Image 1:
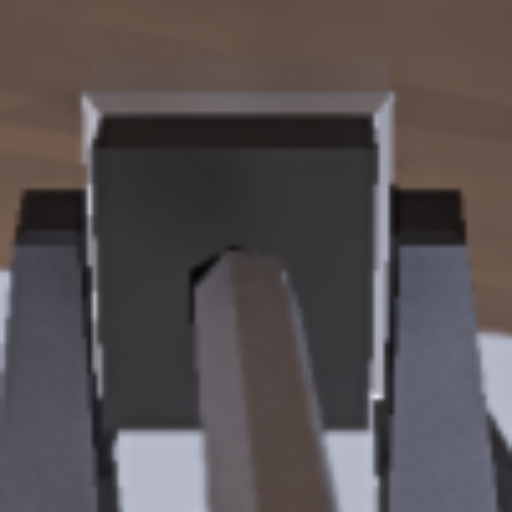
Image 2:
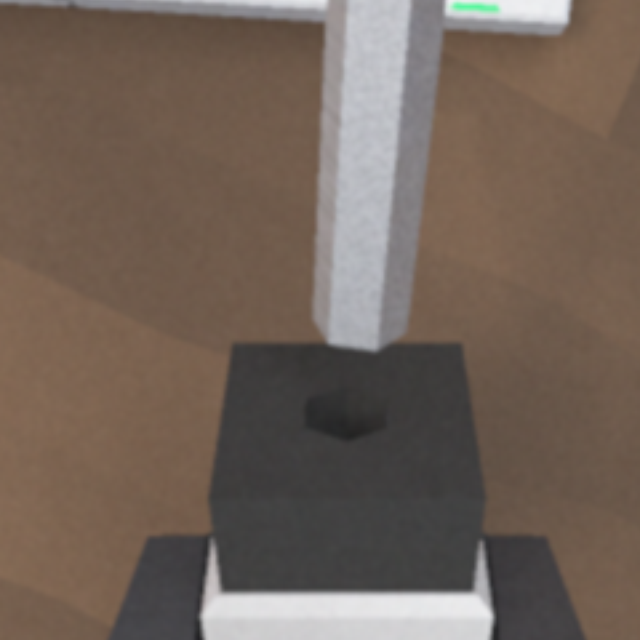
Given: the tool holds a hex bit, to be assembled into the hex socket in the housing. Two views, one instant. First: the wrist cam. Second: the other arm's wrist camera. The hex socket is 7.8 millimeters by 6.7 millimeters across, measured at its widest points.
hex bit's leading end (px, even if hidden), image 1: (245, 296)
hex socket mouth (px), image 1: (235, 296)
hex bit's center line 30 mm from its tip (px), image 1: (268, 468)
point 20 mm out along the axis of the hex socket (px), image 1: (226, 397)
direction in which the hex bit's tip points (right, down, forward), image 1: [-0.05, -0.50, 0.87]
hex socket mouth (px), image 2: (347, 413)
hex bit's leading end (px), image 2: (359, 330)
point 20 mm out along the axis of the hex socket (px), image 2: (347, 161)
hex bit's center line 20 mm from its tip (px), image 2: (382, 48)
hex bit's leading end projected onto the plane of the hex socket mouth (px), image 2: (358, 398)
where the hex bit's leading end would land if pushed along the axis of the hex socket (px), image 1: (247, 268)
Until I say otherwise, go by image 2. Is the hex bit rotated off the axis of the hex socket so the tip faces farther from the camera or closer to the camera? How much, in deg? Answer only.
0°
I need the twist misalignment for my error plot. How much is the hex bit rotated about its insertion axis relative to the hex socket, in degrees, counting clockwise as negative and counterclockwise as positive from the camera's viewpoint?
20°
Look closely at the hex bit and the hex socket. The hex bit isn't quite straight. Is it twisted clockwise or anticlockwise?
anticlockwise
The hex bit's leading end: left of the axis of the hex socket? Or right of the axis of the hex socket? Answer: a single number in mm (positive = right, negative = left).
1
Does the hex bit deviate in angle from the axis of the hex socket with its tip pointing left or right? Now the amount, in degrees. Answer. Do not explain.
left, 4°
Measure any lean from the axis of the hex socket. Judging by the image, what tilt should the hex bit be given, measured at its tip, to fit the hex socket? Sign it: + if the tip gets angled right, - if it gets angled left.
4°
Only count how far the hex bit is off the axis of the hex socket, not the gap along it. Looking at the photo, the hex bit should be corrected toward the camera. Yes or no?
Yes
